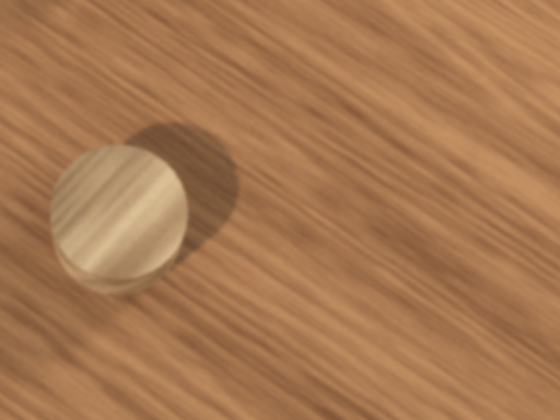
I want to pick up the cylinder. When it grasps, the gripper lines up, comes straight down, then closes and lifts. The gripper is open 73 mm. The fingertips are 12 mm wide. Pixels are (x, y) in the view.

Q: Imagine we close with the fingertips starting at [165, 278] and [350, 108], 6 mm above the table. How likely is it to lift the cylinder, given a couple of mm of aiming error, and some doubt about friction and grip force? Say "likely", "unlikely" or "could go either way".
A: unlikely
